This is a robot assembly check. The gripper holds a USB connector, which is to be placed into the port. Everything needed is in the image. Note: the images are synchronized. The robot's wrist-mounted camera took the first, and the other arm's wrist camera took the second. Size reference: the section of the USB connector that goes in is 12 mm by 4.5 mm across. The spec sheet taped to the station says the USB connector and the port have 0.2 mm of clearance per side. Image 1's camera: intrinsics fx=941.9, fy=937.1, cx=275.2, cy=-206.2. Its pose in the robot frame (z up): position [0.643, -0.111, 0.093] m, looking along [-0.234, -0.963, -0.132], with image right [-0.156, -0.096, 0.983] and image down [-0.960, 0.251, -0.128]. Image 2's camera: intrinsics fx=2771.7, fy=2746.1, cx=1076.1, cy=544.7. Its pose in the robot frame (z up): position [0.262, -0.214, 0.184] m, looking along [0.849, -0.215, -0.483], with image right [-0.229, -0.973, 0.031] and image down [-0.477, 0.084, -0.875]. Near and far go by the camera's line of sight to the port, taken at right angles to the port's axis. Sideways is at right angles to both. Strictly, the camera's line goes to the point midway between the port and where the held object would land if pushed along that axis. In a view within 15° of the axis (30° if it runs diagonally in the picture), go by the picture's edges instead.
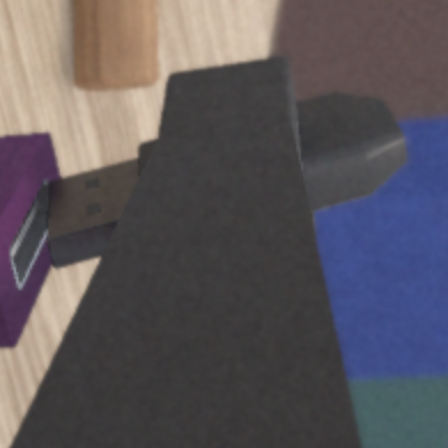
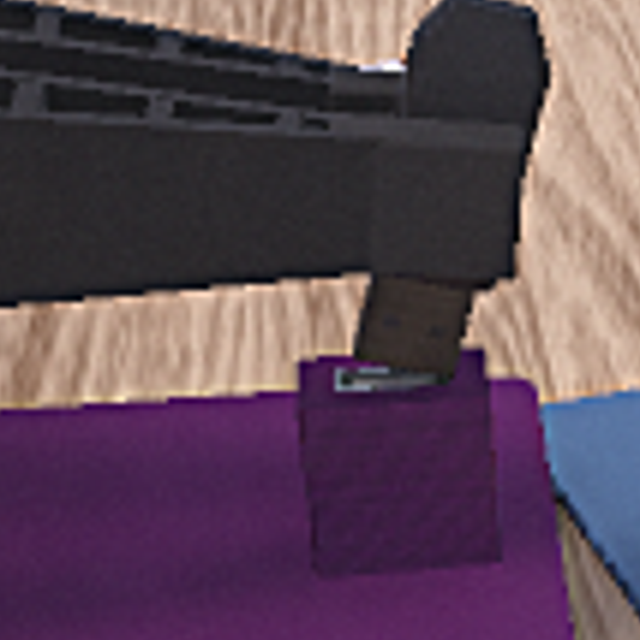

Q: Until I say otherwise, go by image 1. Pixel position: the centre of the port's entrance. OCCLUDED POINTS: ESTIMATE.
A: (33, 231)
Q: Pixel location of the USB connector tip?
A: (51, 223)
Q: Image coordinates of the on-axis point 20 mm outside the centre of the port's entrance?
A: (189, 220)
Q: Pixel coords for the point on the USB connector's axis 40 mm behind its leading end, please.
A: (354, 139)
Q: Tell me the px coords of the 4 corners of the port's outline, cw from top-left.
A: (45, 182), (53, 214), (19, 285), (10, 251)
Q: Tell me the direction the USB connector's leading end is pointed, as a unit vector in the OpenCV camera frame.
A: [-0.97, 0.20, -0.16]
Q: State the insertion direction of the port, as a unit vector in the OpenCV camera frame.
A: [-0.98, 0.13, 0.13]
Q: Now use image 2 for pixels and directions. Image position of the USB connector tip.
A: (402, 362)
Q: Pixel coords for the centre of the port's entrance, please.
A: (392, 377)
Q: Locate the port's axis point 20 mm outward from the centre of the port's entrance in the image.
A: (377, 221)
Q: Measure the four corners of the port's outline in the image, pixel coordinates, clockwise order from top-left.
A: (339, 372), (445, 365), (447, 382), (339, 390)
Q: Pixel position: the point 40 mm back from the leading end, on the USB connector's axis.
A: (483, 49)
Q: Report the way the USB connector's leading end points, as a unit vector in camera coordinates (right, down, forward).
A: [-0.32, 0.86, 0.39]
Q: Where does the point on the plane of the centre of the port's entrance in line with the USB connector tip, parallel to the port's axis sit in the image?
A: (403, 376)
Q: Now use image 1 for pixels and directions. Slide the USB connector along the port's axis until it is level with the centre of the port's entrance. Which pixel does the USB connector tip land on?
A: (36, 224)
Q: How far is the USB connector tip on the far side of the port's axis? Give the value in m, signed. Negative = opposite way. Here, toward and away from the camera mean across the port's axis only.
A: 0.001
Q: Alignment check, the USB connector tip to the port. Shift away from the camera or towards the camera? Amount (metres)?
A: towards, 0.001 m
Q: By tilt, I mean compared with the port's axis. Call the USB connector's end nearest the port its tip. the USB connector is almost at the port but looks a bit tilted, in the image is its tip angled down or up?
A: its tip is angled down.
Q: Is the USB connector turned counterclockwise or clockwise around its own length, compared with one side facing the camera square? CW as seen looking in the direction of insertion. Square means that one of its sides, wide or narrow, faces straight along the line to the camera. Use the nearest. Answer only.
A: counterclockwise
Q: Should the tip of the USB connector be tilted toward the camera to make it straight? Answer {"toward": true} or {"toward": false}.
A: {"toward": false}
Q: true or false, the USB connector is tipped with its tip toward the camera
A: true
